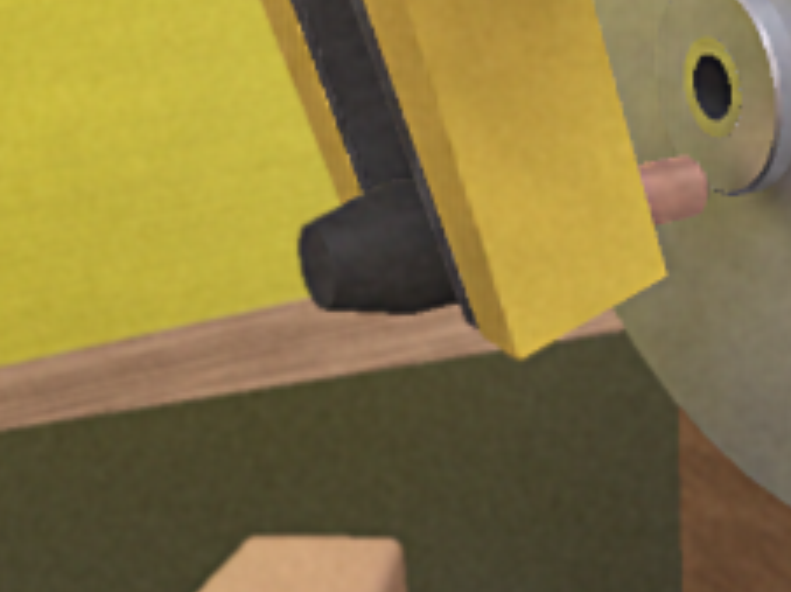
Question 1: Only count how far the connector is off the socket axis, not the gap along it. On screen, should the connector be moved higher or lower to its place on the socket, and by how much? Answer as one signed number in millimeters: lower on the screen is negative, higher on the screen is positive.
+8.1 mm
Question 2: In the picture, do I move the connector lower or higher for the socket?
Move it higher in the picture.
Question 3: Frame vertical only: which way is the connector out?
Toward the bottom
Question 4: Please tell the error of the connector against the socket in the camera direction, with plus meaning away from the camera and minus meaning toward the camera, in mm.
+2.1 mm
